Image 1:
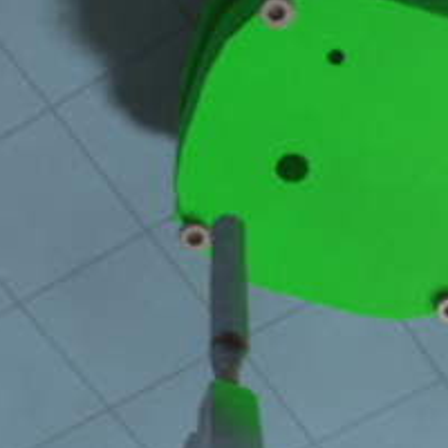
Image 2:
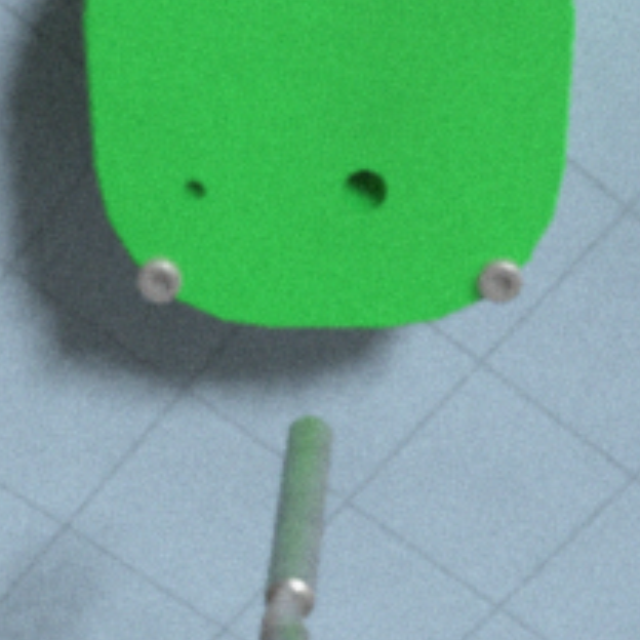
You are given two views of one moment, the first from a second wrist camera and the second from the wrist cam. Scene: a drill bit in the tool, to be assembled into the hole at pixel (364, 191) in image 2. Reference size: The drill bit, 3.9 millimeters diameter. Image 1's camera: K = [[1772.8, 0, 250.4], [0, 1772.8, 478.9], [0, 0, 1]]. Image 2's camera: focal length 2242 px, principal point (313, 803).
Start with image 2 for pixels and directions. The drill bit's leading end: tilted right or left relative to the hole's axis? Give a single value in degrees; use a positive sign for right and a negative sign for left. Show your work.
Leading end at (310, 433)
20 mm back along its center line: (293, 565)
If it were straight, that would be at (306, 565)
The difference has a component of 12.4 px left
At about 12.69 px/mm, that's 12.4 / 12.69 = 1.0 mm
Its back end leans asin(1.0 / 20) = 3° that way, so its leading end points right
Final answer: +3
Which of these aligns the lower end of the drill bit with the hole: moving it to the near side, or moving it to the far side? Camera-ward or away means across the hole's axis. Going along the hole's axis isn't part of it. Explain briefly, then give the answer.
Image 2: leading end at (310, 433), hole at (364, 191)
Image 1: leading end at (228, 228), hole at (292, 167)
Let g be the gap along the axis, d the offset away from image 2's camera, and s the offset to the right in image 2
s ≈ -4.4 mm
In image 2 it looks 20.0 mm out along the axis: 0.42 g + 0.91 d + 0.02 s = 20.0
In image 1 it looks 6.2 mm out along the axis: 0.49 g - 0.33 d + 0.81 s = 6.2
Solving: g = 26.5 mm, d = 9.8 mm
Final answer: near side
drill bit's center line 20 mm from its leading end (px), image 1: (229, 323)
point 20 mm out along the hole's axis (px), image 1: (296, 253)
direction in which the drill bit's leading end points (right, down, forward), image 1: [-0.02, -0.59, 0.80]
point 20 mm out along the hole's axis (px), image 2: (364, 293)
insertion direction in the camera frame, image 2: [0.02, -0.65, 0.76]
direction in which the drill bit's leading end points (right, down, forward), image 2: [0.07, -0.65, 0.76]
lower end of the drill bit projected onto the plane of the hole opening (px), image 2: (315, 287)
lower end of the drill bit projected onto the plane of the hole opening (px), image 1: (229, 114)
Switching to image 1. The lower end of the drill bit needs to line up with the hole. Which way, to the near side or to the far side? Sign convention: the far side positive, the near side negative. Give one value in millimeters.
+7.5
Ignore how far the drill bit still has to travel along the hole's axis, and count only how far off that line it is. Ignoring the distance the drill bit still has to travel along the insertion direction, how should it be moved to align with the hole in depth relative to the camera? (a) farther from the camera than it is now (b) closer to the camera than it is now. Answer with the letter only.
a
